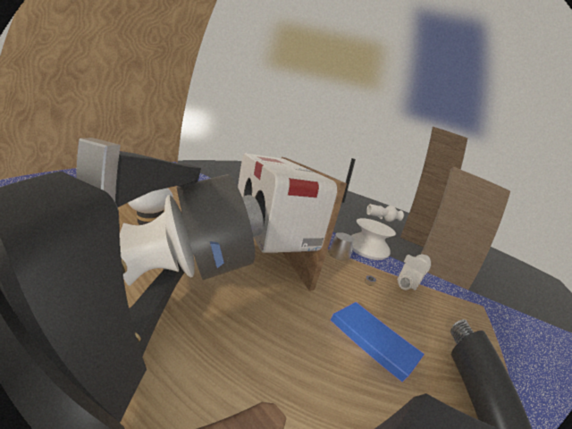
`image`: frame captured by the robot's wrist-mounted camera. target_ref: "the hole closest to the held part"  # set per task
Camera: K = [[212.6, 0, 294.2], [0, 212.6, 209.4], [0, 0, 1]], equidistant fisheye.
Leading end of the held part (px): (255, 214)
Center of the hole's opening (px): (258, 212)
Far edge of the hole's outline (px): (252, 212)
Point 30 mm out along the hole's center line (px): (214, 210)
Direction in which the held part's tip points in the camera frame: [0.84, -0.25, 0.48]
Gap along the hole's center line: 4.2 mm
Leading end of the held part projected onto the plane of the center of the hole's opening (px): (261, 215)
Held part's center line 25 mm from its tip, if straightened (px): (216, 213)
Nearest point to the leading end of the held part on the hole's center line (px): (252, 211)
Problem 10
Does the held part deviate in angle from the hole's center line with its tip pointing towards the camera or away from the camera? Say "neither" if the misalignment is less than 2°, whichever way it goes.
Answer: Away
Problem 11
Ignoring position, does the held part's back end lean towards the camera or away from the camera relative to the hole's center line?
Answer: Towards
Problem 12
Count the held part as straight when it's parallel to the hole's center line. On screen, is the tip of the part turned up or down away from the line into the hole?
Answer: up
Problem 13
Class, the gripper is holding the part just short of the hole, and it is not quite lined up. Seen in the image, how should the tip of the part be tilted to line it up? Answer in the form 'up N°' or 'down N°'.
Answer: down 17.1°
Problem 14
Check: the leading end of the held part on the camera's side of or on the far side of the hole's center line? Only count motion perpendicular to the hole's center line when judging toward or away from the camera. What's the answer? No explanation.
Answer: Camera's side
